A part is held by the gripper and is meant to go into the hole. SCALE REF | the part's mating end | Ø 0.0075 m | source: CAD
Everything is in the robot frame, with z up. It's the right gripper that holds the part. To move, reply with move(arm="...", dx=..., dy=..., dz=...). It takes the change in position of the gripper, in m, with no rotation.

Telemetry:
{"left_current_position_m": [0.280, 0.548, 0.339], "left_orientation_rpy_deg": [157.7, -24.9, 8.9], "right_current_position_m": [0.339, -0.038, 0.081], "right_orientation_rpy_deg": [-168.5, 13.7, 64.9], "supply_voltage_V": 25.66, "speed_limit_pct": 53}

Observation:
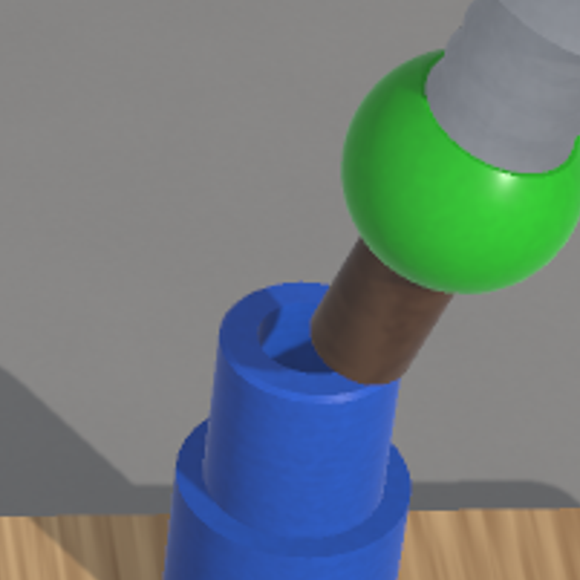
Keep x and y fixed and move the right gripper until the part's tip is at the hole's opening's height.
move(arm="right", dx=0.000, dy=0.000, dz=-0.007)
